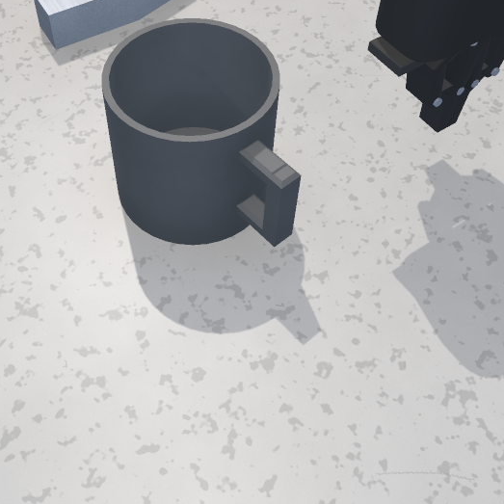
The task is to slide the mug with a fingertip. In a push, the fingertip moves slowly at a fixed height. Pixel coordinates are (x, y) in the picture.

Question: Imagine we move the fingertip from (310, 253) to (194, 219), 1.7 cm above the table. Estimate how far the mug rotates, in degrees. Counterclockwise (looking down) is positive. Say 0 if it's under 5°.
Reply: -33
